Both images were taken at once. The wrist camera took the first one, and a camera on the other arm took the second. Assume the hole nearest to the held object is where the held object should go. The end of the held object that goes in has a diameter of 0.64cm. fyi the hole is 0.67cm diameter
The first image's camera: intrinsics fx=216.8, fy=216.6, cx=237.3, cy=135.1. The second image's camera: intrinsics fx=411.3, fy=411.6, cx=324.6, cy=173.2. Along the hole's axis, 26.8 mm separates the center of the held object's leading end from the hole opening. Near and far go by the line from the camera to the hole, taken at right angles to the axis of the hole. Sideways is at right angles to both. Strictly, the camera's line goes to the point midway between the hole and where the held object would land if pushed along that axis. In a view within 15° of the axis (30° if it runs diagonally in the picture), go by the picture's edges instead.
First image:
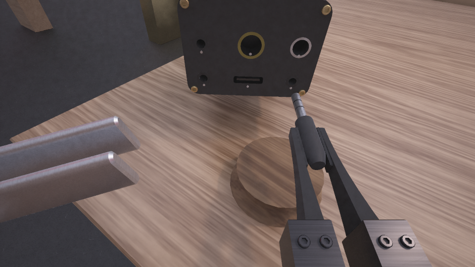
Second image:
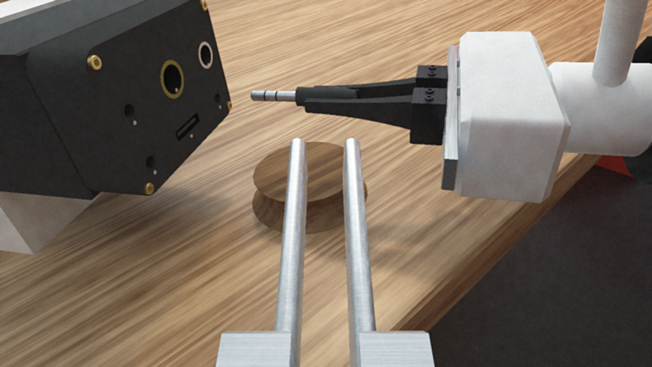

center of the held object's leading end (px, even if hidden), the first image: (295,95)
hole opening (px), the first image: (292,81)
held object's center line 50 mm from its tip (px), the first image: (311,145)
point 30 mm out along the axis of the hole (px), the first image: (299,102)
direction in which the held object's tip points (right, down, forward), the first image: [0.00, -0.71, 0.71]
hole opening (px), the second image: (217,98)
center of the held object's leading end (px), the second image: (252,95)
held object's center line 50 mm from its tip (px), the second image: (330,97)
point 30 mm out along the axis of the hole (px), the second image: (260,99)
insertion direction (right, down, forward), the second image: [-0.96, -0.06, 0.26]
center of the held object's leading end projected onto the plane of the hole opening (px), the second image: (213,95)
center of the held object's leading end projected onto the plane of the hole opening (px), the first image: (289,77)

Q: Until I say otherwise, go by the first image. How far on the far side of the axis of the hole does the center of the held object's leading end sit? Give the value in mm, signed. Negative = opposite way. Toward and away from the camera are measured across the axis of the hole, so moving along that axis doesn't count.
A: -5.2
